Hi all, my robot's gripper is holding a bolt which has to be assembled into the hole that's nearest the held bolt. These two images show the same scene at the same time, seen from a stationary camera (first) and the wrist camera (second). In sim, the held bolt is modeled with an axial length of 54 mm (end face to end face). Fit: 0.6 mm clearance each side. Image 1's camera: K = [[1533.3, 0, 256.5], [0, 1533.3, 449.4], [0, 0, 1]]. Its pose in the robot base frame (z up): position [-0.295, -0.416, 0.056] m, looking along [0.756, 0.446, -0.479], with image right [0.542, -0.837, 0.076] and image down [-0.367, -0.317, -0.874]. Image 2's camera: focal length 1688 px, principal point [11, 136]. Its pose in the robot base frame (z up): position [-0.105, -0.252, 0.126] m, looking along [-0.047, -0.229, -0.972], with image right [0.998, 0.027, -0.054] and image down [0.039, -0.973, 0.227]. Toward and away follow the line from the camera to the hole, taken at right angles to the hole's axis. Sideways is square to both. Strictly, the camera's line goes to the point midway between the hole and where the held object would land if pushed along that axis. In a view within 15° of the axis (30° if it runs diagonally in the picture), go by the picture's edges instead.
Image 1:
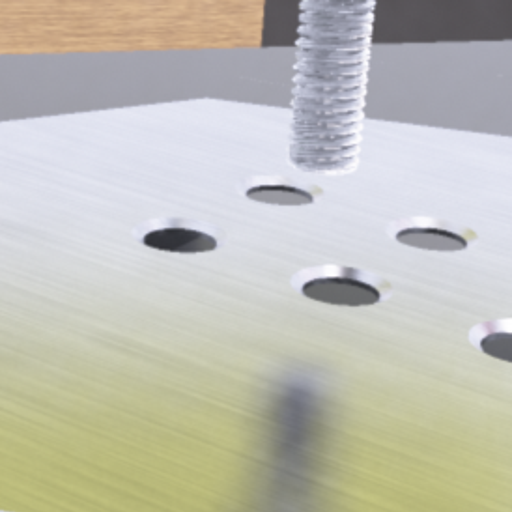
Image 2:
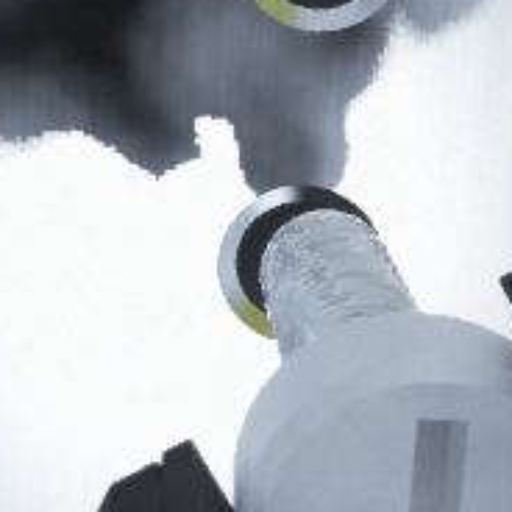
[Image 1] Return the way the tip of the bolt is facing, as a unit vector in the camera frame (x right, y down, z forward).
[-0.07, 0.87, 0.48]

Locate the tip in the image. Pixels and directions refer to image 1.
[322, 164]

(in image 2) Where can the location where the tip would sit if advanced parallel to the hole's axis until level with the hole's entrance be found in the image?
[299, 211]

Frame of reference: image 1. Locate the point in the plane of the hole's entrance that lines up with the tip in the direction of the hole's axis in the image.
[310, 276]

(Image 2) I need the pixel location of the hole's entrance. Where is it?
[300, 265]

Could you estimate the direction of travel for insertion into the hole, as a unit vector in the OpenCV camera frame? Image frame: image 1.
[-0.08, 0.87, 0.48]

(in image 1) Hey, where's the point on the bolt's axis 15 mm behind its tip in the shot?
[330, 73]

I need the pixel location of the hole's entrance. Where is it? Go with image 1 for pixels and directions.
[341, 285]

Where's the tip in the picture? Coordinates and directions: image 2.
[324, 269]

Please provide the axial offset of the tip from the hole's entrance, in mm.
20

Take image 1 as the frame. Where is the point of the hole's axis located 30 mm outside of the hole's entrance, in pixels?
[361, 110]

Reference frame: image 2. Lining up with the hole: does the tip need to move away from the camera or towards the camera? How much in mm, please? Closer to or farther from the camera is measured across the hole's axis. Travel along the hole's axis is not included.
6 mm away

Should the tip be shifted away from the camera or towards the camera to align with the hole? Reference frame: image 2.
Away

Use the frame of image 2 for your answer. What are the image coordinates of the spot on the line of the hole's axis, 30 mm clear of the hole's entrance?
[339, 370]

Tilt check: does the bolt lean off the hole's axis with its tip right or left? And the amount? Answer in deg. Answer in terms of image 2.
0.3° right

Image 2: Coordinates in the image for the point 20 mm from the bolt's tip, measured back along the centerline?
[354, 345]
